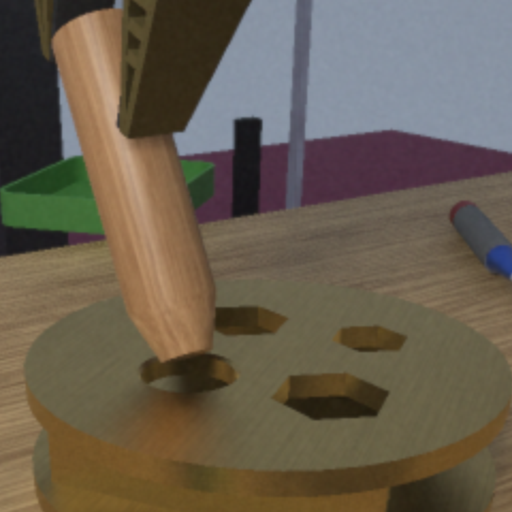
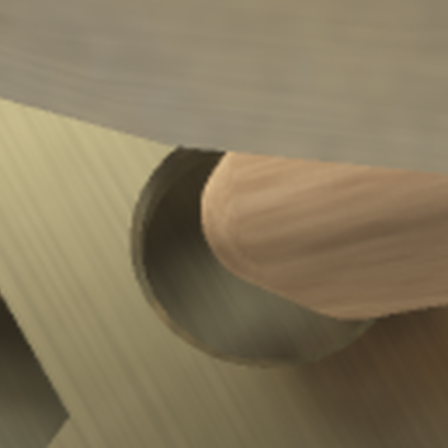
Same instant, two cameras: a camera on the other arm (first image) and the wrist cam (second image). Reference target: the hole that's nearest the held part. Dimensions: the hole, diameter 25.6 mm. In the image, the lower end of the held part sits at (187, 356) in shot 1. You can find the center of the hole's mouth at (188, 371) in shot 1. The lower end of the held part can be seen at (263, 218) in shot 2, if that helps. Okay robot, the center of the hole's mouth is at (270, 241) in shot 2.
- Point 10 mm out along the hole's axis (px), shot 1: (188, 335)
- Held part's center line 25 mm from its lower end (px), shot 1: (161, 264)
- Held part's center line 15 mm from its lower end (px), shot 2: (348, 196)
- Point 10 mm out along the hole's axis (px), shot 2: (271, 216)
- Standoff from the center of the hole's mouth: 5 mm
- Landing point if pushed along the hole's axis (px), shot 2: (262, 230)
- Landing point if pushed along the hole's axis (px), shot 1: (187, 373)
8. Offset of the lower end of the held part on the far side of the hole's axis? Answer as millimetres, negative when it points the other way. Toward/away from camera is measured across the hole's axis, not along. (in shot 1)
-1
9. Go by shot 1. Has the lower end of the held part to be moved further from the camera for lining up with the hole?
Yes
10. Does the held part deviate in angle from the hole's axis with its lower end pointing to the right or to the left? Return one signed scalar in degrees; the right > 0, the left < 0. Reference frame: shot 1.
16
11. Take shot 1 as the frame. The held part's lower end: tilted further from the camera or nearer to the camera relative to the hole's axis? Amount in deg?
28° nearer
